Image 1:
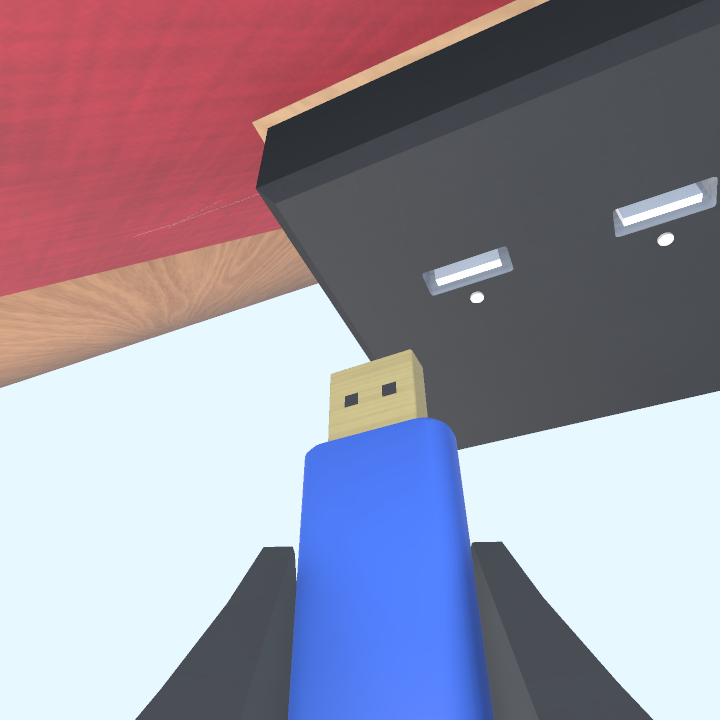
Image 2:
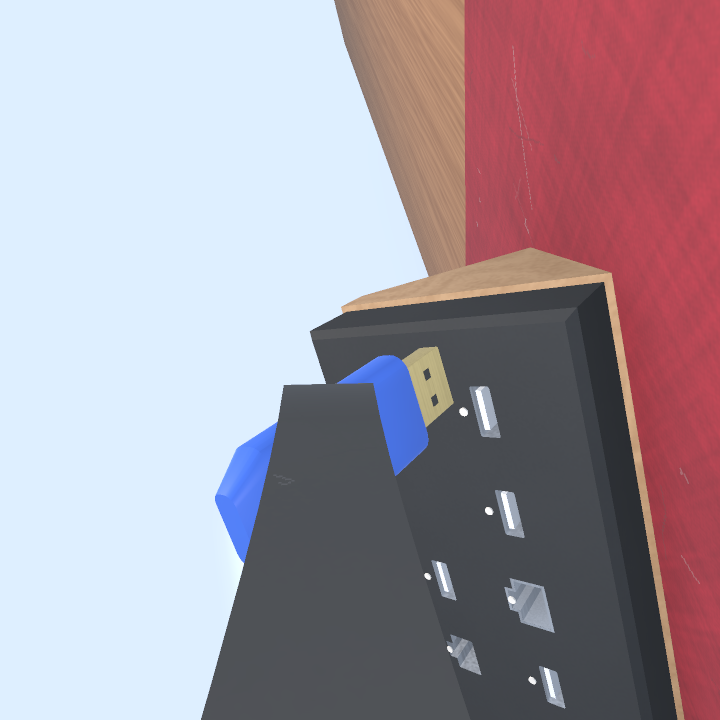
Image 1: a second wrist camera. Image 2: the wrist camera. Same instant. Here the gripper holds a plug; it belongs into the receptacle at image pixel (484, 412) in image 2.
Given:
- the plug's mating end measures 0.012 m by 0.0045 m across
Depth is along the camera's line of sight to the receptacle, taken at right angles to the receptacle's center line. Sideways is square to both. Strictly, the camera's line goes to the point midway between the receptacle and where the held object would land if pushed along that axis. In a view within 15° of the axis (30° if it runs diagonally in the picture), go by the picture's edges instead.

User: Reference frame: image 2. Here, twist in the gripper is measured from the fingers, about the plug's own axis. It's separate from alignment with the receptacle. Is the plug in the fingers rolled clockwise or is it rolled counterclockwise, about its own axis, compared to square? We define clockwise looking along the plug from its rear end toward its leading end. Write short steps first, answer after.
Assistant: Across its leading end, its midline runs from (428, 346) to (444, 403)
Square in the fingers, that would run from (439, 348) to (434, 401)
So it's rolled about 23° counterclockwise
Answer: counterclockwise
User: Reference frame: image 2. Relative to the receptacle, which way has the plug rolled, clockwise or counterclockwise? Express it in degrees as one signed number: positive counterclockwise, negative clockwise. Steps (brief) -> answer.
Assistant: Across its leading end, its midline runs from (428, 346) to (444, 403)
Matched to the receptacle, that would run from (429, 346) to (444, 403)
So it's rolled about 2° counterclockwise
Answer: 2
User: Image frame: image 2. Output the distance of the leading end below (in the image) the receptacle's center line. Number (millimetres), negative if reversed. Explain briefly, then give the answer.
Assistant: Leading end at (436, 375), receptacle at (484, 412)
Gap along the axis ≈ 13.1 mm
Pushed straight in, it lands at (468, 350)
Its miss has a component of 57.1 px up in the image
Scale that way ≈ 4.73 px/mm
Offset = 57.1 / 4.73 = 12.1 mm
Answer: -12.1
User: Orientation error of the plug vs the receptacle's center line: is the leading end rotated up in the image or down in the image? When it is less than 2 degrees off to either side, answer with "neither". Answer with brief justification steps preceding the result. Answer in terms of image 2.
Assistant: Leading end at (436, 375)
50 mm back along its center line: (242, 527)
If it were straight, that would be at (243, 528)
The difference has a component of 1.1 px up in the image
At about 7.52 px/mm, that's 1.1 / 7.52 = 0.1 mm
Its rear end leans asin(0.1 / 50) = 0° that way
Answer: neither
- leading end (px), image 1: (376, 370)
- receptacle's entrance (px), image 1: (467, 272)
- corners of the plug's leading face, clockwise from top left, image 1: (329, 372), (411, 347), (423, 367), (344, 390)
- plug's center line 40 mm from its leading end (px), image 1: (387, 712)
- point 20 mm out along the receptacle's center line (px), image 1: (489, 381)
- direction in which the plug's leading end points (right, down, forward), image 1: [-0.01, -0.76, 0.65]
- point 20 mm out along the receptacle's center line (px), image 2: (437, 459)
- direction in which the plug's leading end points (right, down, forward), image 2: [0.61, -0.39, 0.69]
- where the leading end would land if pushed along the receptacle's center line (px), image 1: (373, 303)
